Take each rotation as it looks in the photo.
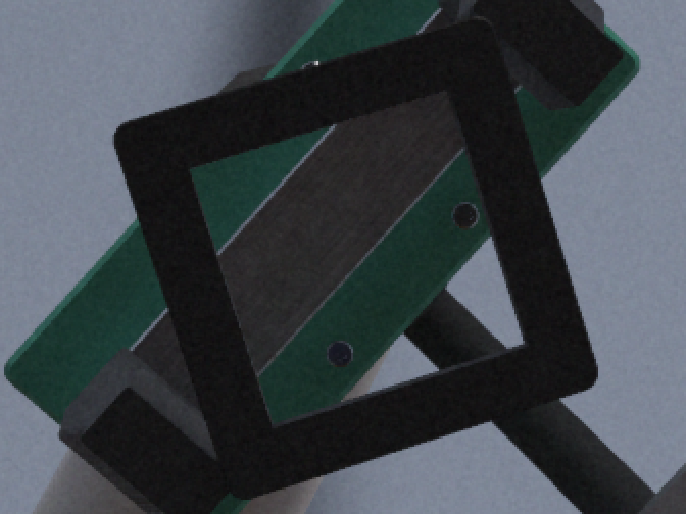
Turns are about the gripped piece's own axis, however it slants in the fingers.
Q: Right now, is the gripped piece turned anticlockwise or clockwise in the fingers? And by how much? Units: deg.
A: clockwise, 30°

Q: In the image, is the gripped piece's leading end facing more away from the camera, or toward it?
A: toward

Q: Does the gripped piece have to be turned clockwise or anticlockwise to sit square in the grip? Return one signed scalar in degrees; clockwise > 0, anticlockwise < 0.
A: -30
